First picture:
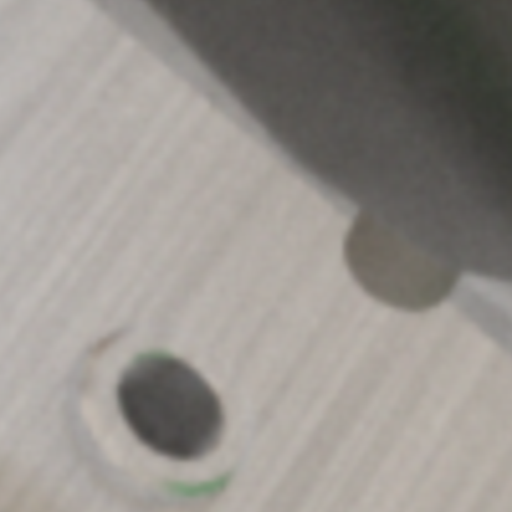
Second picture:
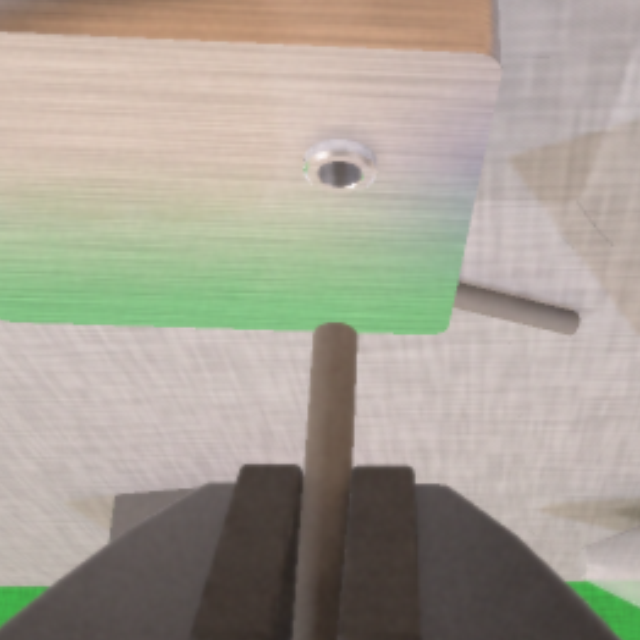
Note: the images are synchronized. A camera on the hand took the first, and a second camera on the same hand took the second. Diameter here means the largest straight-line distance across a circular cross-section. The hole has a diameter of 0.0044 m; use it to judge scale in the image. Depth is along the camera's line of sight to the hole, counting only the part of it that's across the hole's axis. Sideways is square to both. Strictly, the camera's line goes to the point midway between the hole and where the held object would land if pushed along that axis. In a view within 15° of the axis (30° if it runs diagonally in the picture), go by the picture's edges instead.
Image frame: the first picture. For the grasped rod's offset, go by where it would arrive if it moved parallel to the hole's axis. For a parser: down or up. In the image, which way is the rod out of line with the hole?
down
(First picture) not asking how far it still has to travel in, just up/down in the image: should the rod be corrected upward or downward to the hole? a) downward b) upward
b
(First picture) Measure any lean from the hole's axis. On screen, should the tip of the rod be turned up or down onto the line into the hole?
up
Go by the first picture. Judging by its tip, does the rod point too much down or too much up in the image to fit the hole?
down
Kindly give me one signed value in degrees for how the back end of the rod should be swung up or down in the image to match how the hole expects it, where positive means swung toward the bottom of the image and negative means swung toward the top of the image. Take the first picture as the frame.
+10°
